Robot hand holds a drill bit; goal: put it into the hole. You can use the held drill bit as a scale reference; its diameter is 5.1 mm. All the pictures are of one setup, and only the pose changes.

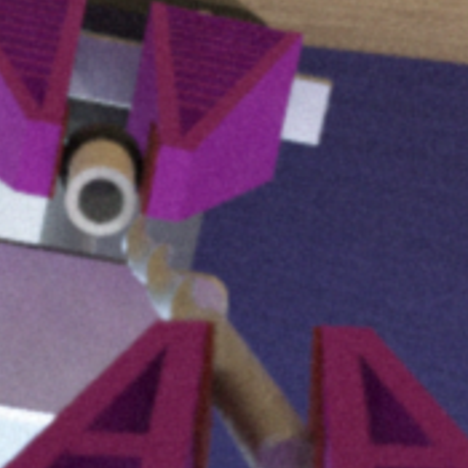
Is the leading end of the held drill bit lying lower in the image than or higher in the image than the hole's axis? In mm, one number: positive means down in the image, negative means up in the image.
4

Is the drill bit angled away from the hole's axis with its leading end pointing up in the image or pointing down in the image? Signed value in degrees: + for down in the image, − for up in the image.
-1

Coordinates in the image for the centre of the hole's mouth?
(100, 201)

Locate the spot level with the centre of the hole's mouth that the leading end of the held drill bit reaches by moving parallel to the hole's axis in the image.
(136, 233)

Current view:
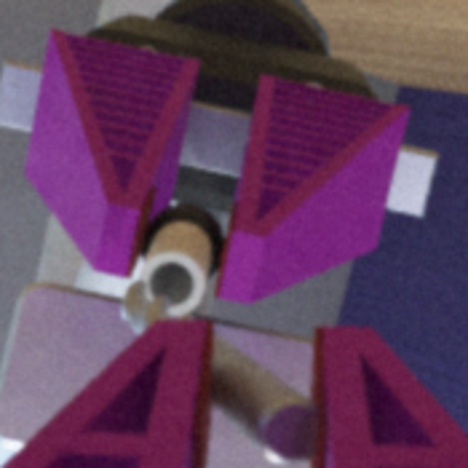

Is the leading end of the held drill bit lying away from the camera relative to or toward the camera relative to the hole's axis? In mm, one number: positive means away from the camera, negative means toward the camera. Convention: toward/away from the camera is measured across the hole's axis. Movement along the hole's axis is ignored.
2

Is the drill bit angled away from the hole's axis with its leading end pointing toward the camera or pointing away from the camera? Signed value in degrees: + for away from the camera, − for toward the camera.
12

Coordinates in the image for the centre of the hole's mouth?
(171, 284)

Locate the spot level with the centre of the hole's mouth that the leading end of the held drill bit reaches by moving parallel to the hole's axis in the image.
(139, 287)

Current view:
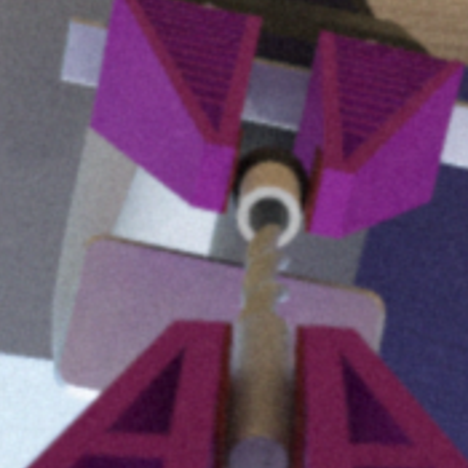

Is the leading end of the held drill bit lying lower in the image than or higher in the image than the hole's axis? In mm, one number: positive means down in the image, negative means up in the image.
0

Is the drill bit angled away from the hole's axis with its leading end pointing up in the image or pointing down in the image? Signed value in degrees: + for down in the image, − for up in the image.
0

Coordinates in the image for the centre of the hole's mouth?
(268, 217)

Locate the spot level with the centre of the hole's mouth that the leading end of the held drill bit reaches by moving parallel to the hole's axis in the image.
(268, 217)

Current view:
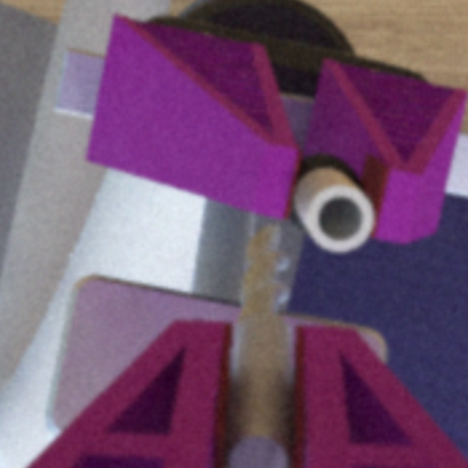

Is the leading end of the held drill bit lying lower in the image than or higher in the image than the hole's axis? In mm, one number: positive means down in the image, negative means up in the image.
2

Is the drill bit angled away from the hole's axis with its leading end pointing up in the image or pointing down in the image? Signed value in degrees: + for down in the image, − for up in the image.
-4

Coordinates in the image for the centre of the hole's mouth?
(340, 218)

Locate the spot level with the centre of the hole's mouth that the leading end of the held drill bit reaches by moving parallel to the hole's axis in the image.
(265, 236)

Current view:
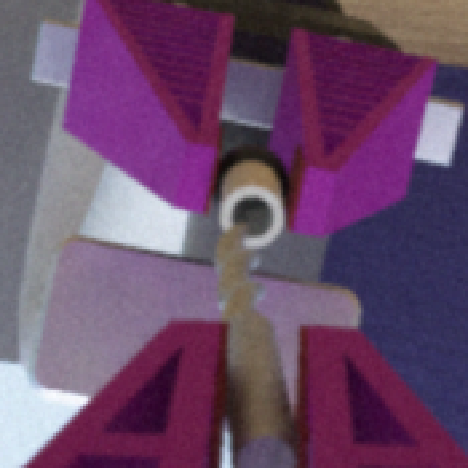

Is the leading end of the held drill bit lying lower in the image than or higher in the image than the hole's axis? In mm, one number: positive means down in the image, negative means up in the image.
0

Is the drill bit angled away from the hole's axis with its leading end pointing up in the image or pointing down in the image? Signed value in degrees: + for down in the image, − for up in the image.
0

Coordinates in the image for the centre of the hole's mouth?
(252, 217)

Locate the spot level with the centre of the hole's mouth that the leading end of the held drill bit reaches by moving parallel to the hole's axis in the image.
(235, 218)

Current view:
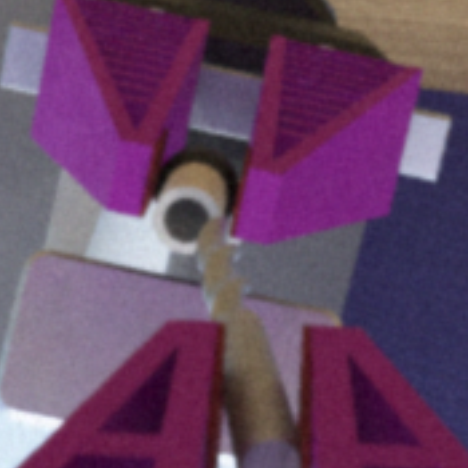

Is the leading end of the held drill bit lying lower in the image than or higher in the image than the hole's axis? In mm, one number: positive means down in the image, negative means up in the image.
2

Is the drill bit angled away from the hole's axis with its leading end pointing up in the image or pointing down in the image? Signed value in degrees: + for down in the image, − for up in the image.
-3

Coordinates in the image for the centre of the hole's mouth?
(186, 220)

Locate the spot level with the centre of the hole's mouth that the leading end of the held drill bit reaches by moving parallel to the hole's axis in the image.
(214, 233)

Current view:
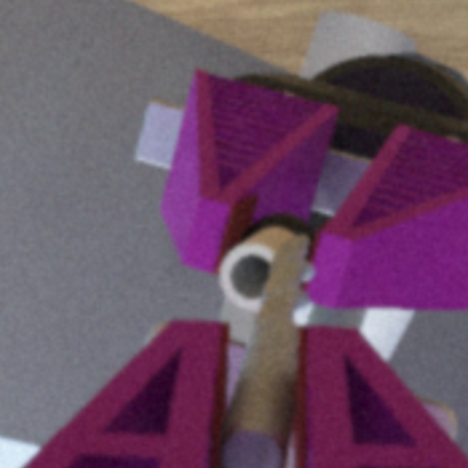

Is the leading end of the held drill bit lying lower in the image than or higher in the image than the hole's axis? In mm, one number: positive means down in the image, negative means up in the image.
-3

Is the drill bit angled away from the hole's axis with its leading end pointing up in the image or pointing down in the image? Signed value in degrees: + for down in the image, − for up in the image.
-5

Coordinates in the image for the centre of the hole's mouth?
(252, 277)

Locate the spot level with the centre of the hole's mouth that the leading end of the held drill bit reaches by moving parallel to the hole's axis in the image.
(299, 251)

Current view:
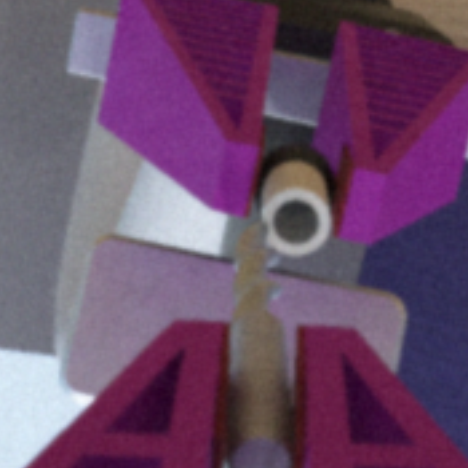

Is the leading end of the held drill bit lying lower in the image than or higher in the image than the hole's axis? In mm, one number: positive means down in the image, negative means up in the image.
2

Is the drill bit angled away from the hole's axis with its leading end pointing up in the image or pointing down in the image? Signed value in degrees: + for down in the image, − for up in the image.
0

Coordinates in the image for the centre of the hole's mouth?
(296, 222)

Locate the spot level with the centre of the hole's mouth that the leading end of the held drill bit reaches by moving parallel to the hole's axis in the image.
(256, 238)
